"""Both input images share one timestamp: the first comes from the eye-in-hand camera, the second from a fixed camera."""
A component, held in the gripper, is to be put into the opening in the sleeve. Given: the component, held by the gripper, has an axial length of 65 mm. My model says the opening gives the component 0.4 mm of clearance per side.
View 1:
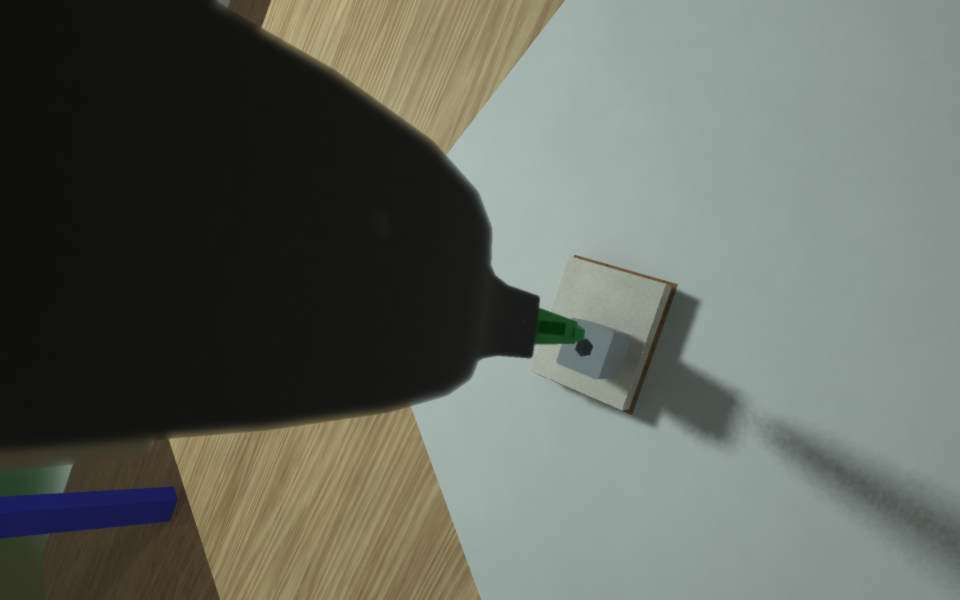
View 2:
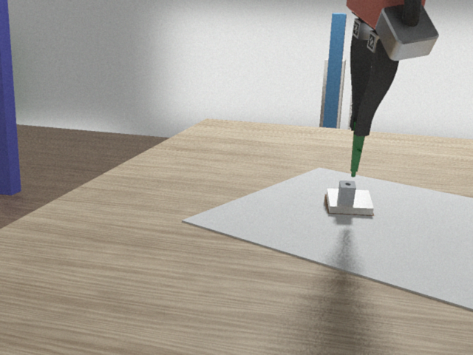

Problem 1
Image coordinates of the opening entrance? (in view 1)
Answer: (584, 347)
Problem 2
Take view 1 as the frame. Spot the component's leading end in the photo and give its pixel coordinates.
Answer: (577, 333)
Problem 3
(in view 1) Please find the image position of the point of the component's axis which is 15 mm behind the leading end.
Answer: (559, 330)
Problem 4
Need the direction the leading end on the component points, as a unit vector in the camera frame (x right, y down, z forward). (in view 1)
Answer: [0.52, 0.11, 0.85]
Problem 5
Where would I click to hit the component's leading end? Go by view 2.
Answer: (353, 176)
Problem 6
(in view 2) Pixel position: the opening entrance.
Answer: (347, 184)
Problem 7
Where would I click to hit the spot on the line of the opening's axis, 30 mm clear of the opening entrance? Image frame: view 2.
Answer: (351, 160)
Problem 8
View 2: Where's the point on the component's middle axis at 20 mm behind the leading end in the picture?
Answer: (355, 160)
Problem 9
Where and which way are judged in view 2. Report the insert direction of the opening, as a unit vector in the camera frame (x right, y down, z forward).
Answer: [-0.03, 0.87, 0.49]
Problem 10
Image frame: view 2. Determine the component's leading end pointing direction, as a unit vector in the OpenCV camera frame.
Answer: [-0.03, 0.87, 0.49]
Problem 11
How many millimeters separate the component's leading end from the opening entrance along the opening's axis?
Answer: 10.5 mm
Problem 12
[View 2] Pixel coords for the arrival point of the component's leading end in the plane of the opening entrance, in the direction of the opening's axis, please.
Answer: (352, 184)
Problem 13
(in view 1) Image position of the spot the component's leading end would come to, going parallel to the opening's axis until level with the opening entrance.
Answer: (588, 335)
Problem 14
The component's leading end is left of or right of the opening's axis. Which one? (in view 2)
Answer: Right
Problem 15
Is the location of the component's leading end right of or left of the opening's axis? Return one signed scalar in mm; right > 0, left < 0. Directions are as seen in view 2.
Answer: +4.6
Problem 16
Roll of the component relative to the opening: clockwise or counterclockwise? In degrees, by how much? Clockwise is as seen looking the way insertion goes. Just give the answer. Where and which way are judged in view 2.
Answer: 13° counterclockwise
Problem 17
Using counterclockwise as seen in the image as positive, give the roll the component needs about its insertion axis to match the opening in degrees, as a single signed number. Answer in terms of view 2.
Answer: -13
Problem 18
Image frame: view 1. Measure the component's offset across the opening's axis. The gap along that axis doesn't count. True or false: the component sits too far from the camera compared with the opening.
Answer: False
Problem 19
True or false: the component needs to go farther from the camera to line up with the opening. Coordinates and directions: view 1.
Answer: True
